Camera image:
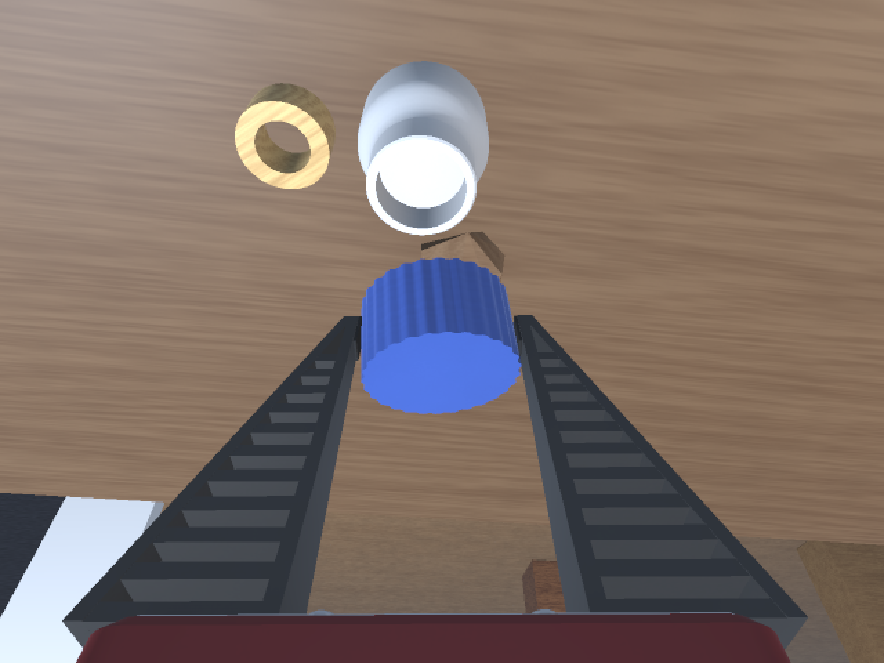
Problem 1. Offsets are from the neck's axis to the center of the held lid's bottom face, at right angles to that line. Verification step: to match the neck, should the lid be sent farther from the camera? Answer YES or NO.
NO
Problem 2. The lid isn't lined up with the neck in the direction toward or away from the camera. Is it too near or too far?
Too far
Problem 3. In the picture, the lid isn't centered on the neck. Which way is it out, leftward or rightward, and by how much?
Rightward, 6.6 mm
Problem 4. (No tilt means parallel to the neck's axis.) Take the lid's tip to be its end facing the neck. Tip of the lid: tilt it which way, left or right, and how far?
5° to the right
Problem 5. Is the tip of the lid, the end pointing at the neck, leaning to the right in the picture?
No
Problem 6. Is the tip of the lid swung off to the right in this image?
No.
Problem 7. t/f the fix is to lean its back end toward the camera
true
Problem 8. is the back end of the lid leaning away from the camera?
yes
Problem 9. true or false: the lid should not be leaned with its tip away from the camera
false
